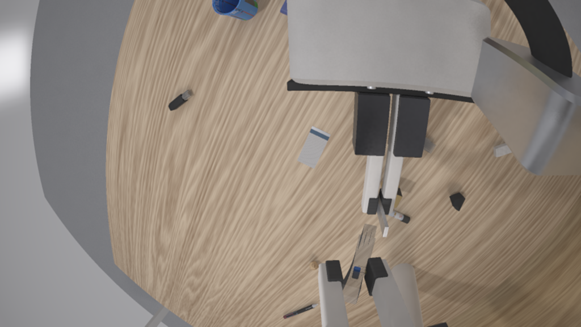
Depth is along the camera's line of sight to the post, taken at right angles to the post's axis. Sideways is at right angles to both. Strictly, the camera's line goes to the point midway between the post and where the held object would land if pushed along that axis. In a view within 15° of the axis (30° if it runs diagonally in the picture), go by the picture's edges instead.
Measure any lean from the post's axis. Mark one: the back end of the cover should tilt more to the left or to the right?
right

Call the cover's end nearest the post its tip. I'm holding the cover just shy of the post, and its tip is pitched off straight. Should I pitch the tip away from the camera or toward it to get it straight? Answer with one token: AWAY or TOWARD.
AWAY

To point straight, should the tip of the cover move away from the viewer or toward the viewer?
away

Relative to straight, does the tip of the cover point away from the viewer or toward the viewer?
toward

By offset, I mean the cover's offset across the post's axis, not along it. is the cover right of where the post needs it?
no

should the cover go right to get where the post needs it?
yes

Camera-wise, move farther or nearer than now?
Farther

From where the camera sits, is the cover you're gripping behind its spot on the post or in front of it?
In front
